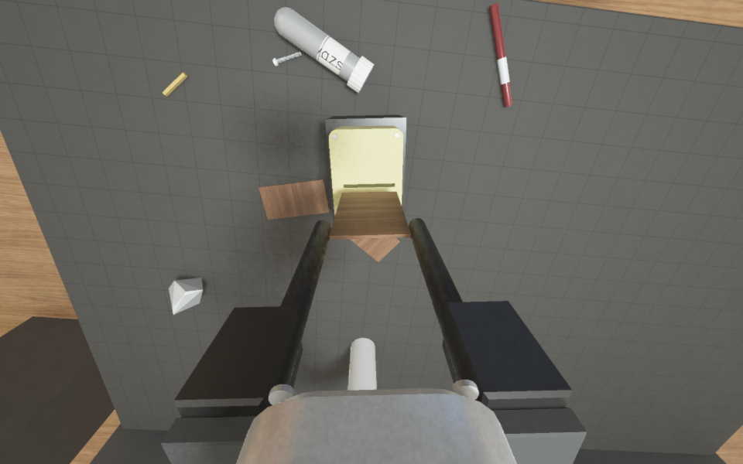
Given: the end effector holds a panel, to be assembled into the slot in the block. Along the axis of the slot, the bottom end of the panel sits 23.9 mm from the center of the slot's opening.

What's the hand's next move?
It's lined up and straight, so push it straight in.
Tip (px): (369, 193)
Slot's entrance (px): (369, 185)
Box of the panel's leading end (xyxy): [341, 191, 396, 194]
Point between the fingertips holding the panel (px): (369, 227)
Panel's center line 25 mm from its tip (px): (369, 202)
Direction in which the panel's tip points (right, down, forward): [-0.01, -0.41, 0.91]
